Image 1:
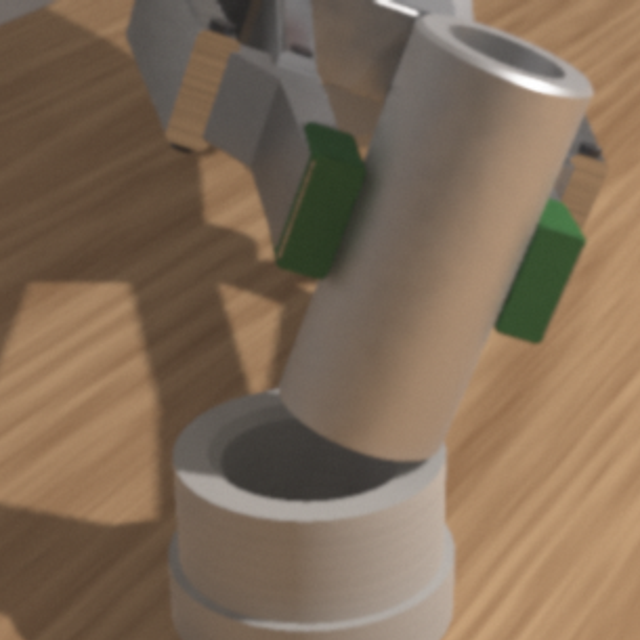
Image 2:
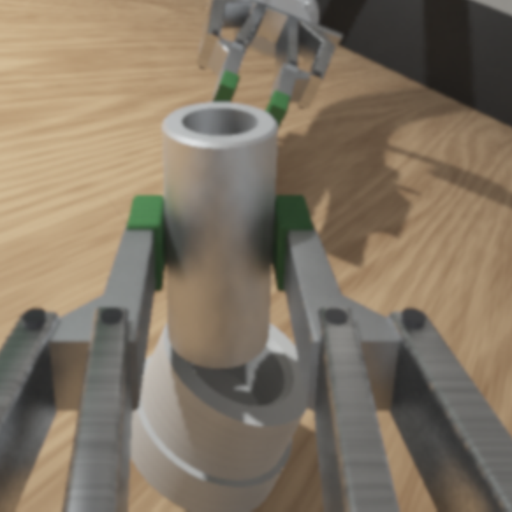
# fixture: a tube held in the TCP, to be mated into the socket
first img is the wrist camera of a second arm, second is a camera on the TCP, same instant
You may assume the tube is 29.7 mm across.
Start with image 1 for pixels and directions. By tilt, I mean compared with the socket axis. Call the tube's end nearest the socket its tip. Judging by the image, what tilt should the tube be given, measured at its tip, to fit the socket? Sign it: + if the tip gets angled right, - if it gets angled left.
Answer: 20°
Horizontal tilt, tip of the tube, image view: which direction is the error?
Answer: Left
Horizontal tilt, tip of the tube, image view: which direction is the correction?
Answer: Right
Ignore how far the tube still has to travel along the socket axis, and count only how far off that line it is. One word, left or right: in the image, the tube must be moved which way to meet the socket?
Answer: left
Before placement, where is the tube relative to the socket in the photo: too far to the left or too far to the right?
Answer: It's too far to the right.
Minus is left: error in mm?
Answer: 9 mm
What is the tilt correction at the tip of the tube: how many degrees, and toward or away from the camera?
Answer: 3° away from the camera
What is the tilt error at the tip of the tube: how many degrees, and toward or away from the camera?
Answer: 3° toward the camera
